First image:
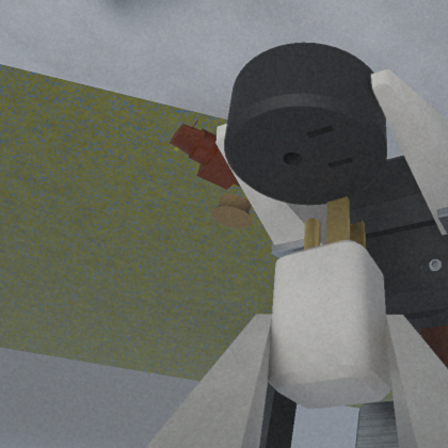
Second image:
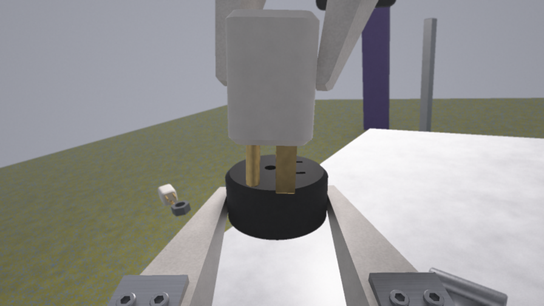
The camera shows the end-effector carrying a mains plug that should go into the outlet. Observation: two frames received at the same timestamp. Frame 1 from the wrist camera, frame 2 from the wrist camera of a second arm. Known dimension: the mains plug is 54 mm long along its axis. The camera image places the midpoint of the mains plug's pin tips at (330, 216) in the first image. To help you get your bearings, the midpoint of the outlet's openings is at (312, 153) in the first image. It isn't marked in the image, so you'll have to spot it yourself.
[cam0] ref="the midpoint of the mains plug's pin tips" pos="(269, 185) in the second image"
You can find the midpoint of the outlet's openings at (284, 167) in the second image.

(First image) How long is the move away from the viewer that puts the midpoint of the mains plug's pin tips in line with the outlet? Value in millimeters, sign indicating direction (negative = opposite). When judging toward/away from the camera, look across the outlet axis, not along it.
-25

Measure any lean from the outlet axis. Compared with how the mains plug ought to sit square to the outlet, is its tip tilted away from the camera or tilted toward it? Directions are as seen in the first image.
Away from the camera

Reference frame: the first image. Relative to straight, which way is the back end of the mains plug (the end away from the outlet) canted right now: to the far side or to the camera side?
Camera side

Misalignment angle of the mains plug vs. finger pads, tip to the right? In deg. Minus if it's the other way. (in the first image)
0
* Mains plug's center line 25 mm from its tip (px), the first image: (330, 290)
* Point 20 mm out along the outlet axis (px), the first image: (309, 217)
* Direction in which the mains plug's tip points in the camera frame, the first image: [0.01, -0.84, 0.54]
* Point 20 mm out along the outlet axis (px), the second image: (283, 122)
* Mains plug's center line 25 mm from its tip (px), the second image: (271, 113)
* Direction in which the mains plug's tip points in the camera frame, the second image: [-0.02, 0.96, 0.28]
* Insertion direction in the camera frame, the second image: [0.02, 0.95, 0.32]
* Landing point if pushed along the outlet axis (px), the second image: (270, 193)
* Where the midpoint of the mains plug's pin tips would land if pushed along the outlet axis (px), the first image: (330, 208)

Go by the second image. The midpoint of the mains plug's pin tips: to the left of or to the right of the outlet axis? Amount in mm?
6 mm left

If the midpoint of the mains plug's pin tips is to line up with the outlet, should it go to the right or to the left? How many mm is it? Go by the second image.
6 mm right

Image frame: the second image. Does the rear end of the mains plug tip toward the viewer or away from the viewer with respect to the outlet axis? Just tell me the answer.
Away

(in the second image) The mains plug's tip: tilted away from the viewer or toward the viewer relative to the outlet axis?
Toward

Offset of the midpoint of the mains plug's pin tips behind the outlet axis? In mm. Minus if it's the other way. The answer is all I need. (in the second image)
-24
